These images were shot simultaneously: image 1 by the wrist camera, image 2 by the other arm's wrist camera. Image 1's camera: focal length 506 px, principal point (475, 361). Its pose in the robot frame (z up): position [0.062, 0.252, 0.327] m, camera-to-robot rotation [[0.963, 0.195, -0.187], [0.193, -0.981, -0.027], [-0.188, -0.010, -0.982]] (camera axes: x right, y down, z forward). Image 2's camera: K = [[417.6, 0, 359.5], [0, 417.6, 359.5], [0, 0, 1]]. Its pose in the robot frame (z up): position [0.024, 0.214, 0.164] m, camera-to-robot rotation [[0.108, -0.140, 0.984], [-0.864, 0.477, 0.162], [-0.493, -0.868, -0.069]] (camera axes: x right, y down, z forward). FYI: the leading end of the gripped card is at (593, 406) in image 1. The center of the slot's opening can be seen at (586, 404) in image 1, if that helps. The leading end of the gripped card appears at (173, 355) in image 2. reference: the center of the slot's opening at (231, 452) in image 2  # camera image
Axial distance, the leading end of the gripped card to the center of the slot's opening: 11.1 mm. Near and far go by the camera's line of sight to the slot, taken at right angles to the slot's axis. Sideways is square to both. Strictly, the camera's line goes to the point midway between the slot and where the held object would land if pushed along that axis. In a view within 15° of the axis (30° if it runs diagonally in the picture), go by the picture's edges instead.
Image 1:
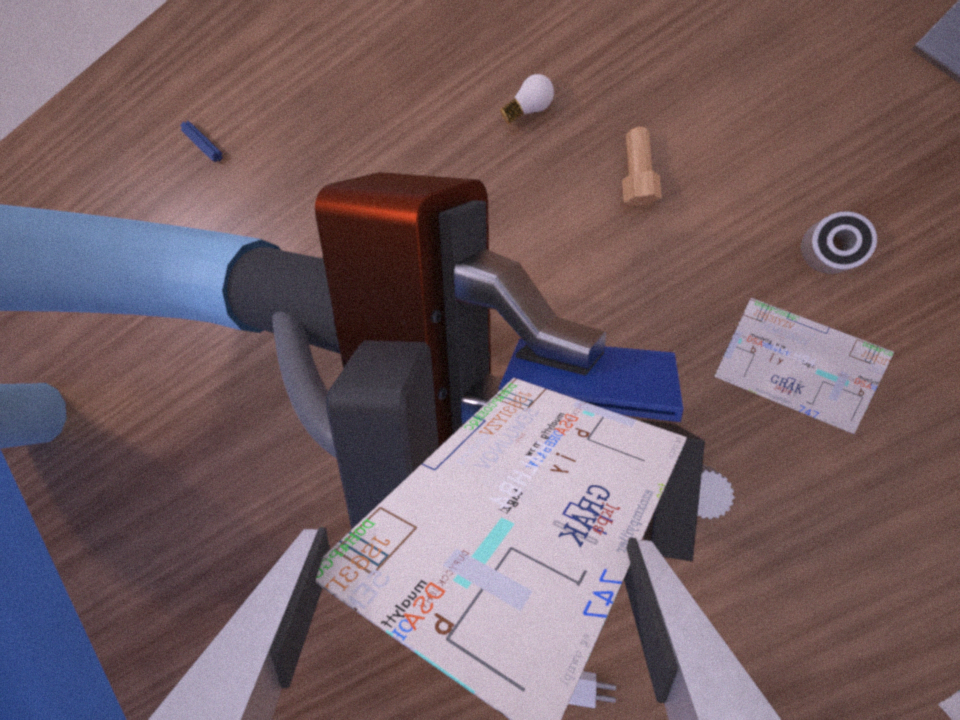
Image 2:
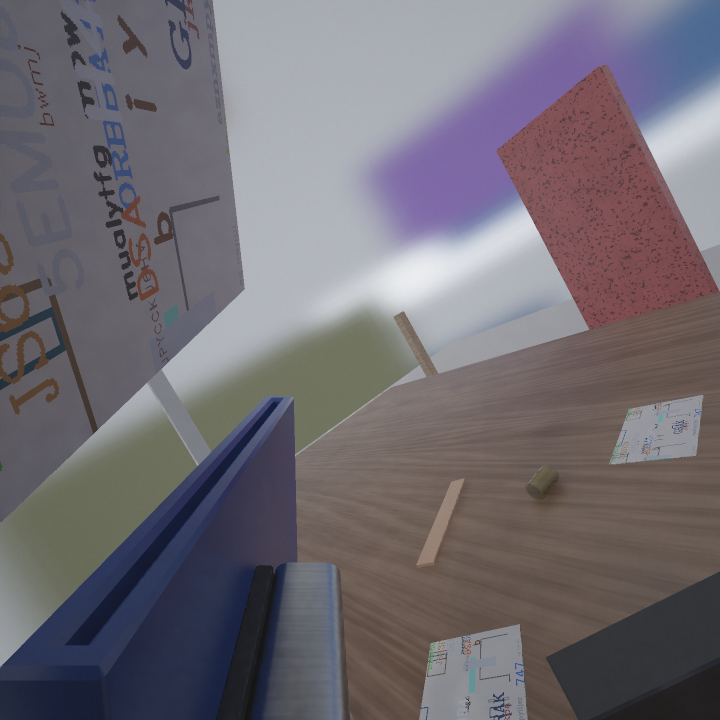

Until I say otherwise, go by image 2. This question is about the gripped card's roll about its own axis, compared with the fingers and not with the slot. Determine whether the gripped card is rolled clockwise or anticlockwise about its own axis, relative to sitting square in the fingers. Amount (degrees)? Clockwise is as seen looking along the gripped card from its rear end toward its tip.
Anticlockwise, 0.9°
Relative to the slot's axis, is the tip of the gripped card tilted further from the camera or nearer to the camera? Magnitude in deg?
Further, 17.0°
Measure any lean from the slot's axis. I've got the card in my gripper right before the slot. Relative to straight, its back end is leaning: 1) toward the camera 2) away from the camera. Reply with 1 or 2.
1
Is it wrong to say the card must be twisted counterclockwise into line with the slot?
No
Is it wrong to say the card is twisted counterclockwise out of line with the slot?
Yes
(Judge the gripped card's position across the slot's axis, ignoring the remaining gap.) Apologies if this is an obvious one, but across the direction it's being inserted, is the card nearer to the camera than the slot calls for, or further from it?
further
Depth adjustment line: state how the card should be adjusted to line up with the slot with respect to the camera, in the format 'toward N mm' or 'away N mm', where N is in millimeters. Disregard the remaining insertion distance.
toward 4.6 mm
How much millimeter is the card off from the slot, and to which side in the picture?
5.8 mm to the left
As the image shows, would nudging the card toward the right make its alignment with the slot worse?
No
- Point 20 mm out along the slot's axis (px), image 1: (581, 442)
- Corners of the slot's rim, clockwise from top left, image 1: (507, 393), (671, 412), (671, 416), (507, 396)
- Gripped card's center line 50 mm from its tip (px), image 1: (510, 515)
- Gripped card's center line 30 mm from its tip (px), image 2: (110, 44)
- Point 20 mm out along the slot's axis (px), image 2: (223, 278)
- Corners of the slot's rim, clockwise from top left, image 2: (272, 399), (279, 399), (98, 622), (75, 622)
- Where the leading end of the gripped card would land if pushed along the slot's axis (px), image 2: (179, 445)
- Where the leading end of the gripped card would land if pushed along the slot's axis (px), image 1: (595, 386)
